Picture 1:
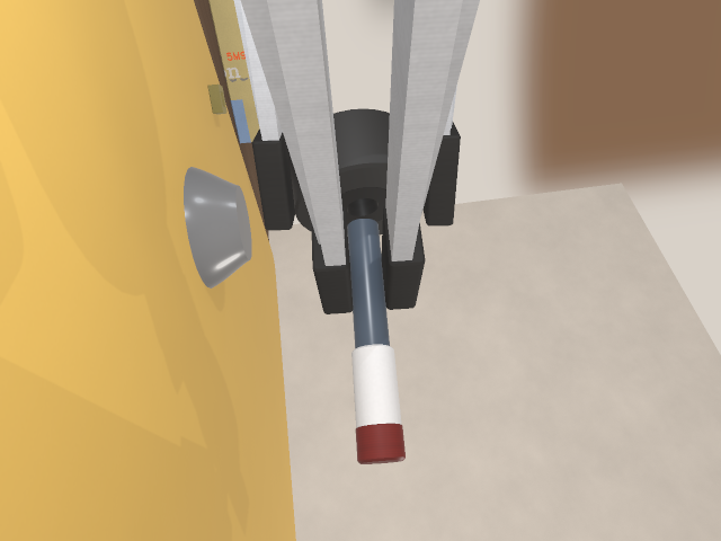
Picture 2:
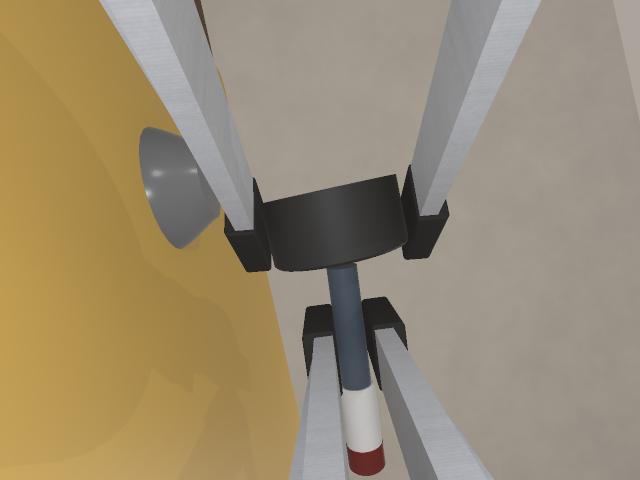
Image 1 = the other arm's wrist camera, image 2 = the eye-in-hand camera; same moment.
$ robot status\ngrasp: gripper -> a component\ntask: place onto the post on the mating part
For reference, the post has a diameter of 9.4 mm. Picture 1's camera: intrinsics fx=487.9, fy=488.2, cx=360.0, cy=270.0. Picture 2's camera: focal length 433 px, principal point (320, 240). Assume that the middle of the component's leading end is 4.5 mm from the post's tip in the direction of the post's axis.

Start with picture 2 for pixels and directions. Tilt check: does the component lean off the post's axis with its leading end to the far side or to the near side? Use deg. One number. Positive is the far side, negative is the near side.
0

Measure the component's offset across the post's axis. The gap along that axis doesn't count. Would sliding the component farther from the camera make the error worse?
No

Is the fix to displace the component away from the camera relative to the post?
Yes

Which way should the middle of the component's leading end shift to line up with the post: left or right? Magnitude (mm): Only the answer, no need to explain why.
0 mm
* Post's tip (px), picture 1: (362, 226)
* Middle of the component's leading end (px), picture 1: (362, 207)
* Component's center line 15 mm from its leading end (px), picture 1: (355, 166)
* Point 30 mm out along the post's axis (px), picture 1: (356, 146)
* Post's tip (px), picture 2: (341, 266)
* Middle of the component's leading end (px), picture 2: (341, 253)
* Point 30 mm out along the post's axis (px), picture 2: (328, 167)
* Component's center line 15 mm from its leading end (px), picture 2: (330, 203)
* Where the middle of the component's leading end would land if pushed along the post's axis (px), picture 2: (343, 268)
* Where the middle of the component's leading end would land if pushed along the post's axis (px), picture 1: (363, 220)
